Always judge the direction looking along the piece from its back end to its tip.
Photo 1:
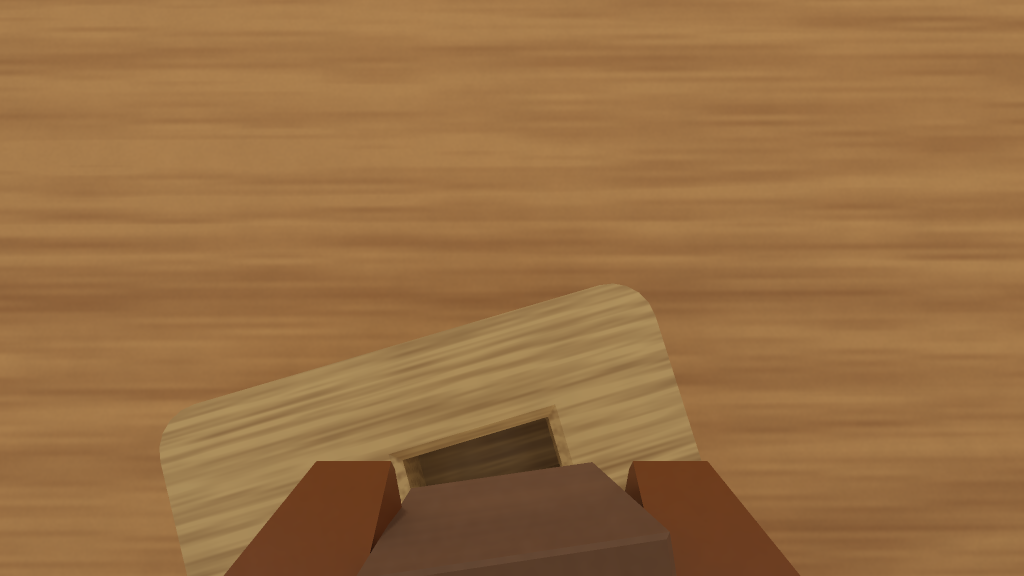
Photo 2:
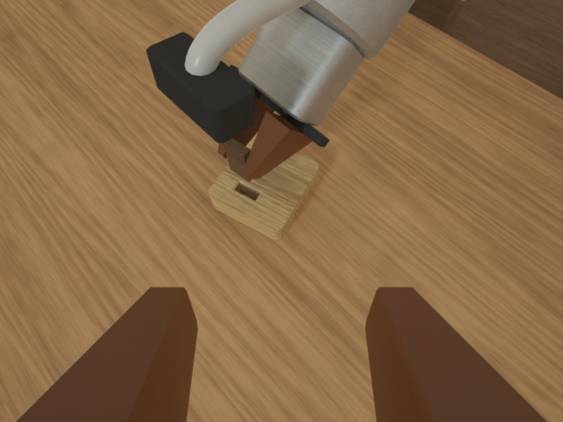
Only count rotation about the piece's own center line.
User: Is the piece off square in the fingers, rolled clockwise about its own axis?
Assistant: no

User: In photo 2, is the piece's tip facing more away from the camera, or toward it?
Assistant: away

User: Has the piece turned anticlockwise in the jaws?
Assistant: yes
